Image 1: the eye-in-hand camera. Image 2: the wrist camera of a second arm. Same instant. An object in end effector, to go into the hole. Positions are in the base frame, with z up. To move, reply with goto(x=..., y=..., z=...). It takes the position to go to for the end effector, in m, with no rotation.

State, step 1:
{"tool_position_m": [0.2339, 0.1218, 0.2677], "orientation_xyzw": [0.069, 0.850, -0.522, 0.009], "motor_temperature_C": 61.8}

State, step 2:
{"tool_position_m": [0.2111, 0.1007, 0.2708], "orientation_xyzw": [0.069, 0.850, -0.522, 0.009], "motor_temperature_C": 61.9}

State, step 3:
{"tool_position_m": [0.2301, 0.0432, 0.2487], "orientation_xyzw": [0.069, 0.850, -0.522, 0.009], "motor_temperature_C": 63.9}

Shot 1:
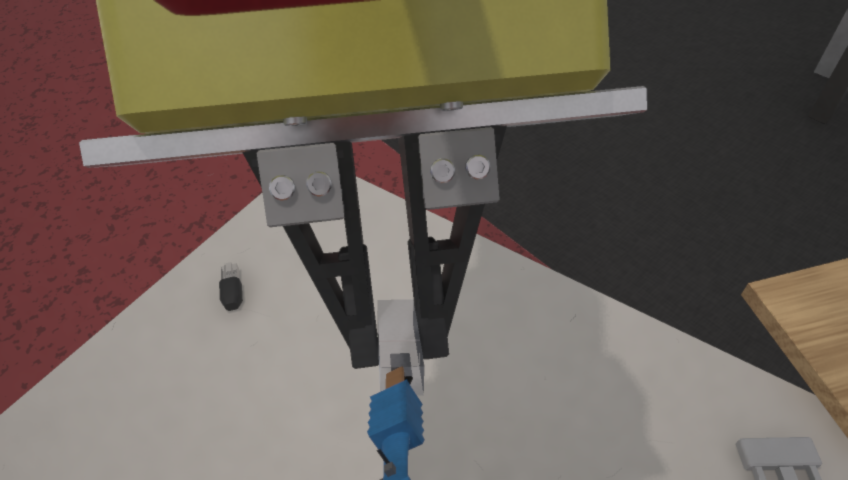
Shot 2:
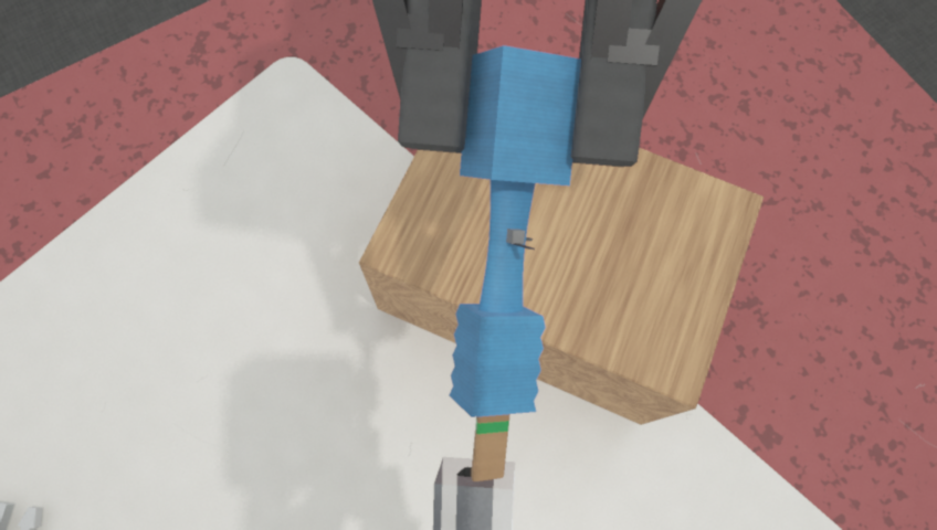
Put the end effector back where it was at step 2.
goto(x=0.2111, y=0.1007, z=0.2708)
